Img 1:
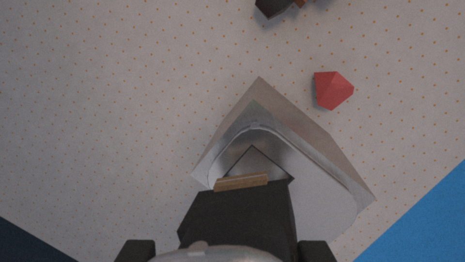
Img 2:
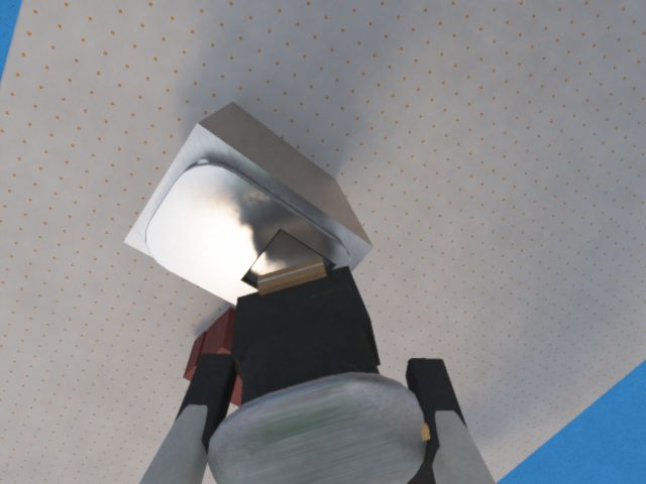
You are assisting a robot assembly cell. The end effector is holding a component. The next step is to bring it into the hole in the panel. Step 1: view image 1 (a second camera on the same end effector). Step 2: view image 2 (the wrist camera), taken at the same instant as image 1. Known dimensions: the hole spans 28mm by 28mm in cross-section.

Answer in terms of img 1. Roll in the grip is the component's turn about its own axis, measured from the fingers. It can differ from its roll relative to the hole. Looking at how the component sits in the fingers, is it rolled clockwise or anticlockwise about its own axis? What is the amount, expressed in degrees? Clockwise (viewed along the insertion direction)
Anticlockwise, 15°

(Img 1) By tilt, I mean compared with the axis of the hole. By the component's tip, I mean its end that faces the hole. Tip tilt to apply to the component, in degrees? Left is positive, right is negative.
+2°

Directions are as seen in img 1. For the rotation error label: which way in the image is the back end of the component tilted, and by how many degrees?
Left, 2°

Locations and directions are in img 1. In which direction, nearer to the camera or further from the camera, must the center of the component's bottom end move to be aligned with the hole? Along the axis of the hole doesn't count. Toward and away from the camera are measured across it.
Nearer

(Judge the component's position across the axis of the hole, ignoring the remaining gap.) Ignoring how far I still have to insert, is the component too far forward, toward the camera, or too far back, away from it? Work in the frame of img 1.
It's too far back.
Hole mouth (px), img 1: (255, 180)
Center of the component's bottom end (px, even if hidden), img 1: (247, 196)
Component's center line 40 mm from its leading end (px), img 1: (235, 254)
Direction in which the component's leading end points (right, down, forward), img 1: [0.16, -0.29, 0.94]
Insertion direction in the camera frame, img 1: [0.13, -0.31, 0.94]
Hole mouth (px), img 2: (288, 272)
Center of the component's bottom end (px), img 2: (298, 290)
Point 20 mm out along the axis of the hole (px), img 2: (290, 299)
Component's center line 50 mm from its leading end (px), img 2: (314, 398)
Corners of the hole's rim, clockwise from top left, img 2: (280, 231), (333, 265), (295, 308), (242, 279)
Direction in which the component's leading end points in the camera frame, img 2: [-0.15, -0.45, 0.88]
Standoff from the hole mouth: 15.5 mm
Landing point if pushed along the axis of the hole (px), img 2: (296, 270)
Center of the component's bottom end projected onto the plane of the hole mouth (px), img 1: (249, 180)
